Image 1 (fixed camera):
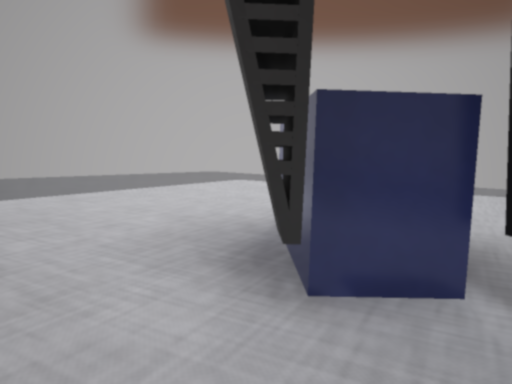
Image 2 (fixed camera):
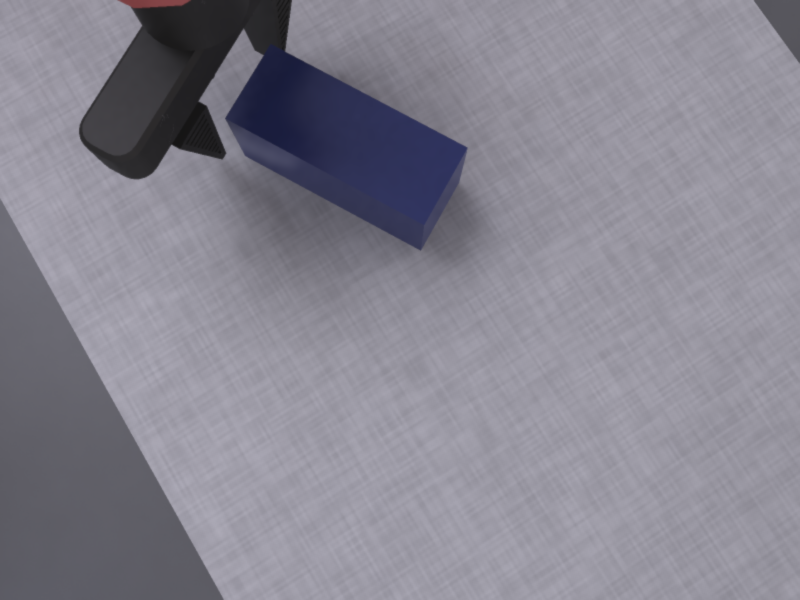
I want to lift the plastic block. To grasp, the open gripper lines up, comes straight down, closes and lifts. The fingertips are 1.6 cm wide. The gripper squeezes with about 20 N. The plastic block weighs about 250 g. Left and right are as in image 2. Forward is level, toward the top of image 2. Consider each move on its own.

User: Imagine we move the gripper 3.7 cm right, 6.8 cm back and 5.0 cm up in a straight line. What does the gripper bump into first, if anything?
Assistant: The plastic block

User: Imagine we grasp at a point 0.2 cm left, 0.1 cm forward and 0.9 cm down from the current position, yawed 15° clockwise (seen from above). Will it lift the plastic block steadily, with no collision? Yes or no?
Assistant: No

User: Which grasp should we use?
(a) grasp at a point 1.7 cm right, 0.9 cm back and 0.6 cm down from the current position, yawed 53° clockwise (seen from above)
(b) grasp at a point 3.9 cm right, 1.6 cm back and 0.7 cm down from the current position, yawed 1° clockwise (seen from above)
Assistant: (b)

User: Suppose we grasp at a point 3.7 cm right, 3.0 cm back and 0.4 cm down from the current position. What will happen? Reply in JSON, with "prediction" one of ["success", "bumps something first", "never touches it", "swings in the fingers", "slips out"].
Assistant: {"prediction": "bumps something first"}

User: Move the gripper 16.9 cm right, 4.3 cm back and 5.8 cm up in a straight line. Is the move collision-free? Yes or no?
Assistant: No

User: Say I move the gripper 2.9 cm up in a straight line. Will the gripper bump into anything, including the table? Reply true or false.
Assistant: false

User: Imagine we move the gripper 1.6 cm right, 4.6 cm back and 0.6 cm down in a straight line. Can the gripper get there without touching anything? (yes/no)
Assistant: no
